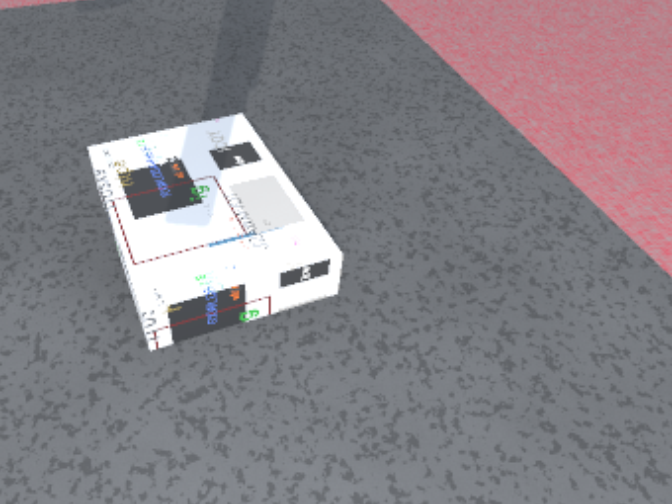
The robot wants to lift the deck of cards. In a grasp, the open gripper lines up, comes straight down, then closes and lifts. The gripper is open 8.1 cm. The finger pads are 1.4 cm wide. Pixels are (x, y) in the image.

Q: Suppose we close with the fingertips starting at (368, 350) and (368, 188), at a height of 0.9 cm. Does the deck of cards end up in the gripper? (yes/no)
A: no
